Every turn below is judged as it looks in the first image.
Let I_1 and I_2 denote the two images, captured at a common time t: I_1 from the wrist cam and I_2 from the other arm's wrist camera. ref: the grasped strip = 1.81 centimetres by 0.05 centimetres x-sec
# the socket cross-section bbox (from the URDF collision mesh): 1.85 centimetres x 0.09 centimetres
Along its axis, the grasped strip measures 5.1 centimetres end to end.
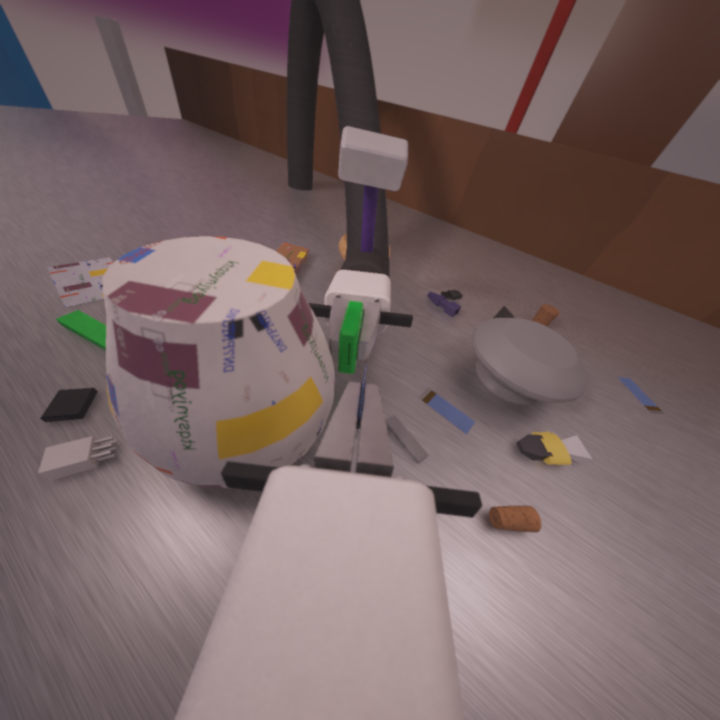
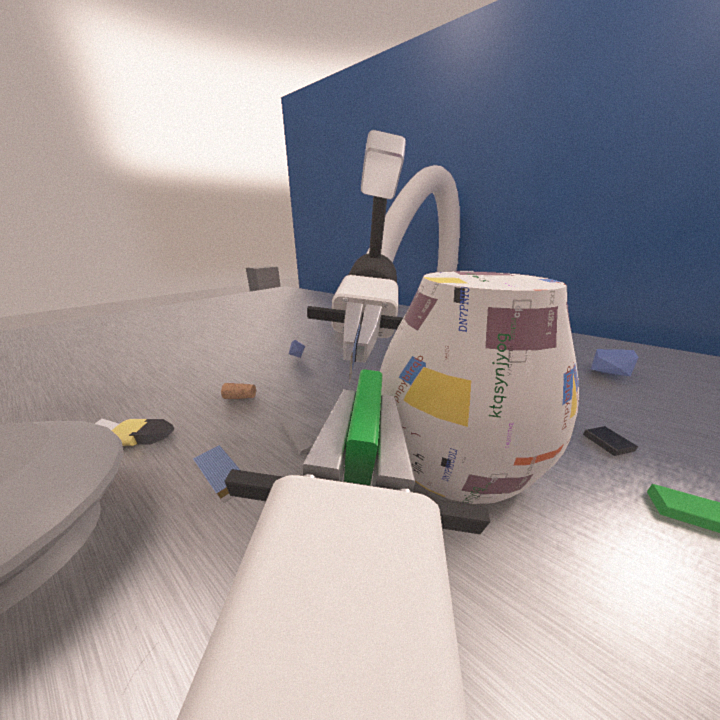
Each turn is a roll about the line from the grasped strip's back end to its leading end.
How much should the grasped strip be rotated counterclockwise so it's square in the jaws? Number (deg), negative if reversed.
1
